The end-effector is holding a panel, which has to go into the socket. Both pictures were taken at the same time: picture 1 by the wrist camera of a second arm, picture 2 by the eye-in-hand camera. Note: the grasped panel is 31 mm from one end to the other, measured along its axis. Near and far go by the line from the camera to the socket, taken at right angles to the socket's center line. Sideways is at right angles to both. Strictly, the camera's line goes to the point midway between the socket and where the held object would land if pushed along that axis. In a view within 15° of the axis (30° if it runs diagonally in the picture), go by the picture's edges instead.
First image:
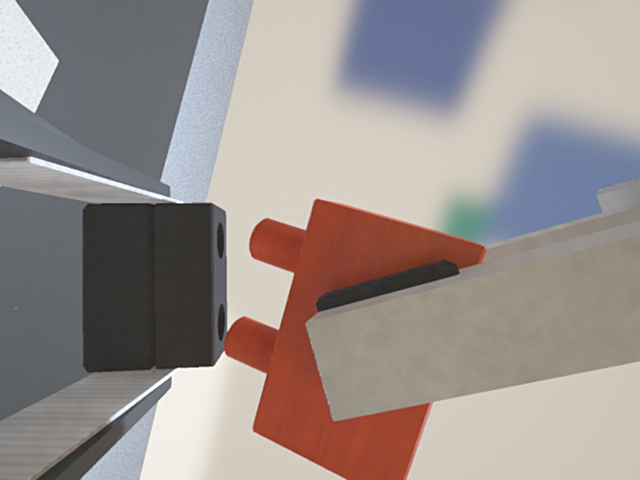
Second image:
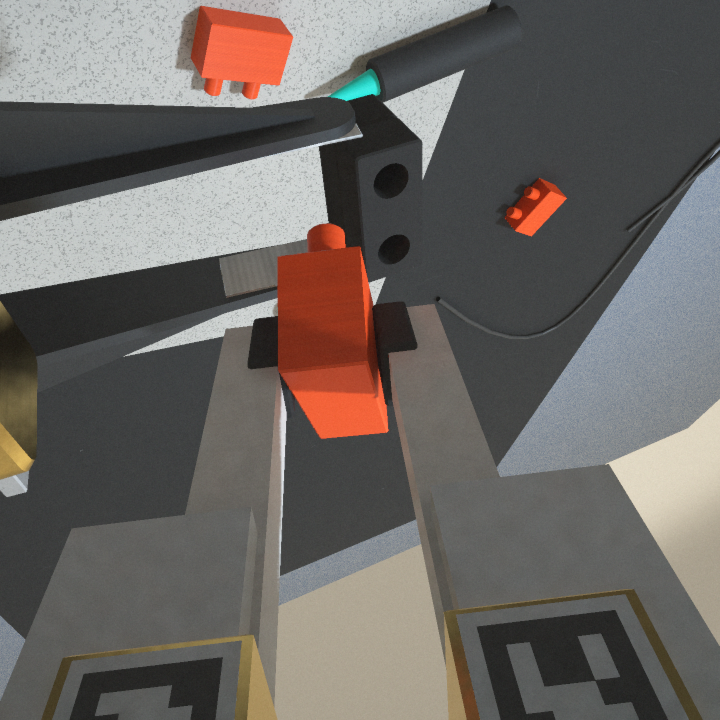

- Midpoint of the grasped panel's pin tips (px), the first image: (246, 287)
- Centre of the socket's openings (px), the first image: (221, 281)
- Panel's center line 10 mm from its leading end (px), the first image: (301, 308)
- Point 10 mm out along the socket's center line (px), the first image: (269, 279)
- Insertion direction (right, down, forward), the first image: [-1.00, 0.02, -0.09]
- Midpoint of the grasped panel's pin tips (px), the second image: (333, 257)
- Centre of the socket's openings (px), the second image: (392, 217)
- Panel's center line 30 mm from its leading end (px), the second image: (340, 400)
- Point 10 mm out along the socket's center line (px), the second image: (414, 242)
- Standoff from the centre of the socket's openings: 7.1 mm
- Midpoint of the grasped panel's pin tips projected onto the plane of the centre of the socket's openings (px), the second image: (320, 238)
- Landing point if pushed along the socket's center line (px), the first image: (201, 288)

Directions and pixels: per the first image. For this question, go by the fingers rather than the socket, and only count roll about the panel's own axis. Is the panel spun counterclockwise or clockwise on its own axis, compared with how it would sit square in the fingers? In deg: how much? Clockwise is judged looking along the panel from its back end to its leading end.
Counterclockwise, 5 degrees

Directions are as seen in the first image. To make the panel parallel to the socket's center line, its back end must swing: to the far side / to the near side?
Far side

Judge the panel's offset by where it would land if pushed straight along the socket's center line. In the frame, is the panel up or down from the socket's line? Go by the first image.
It's down from the line in the frame.

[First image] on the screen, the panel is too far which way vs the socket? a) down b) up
a

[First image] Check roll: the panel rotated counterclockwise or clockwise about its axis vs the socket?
Counterclockwise

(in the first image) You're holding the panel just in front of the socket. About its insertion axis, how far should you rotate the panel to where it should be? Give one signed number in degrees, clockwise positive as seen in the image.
+8°

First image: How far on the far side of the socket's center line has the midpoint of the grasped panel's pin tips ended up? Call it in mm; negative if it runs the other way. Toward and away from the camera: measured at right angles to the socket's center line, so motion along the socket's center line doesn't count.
-16.1

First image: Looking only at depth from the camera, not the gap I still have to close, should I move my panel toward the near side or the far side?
Toward the far side.
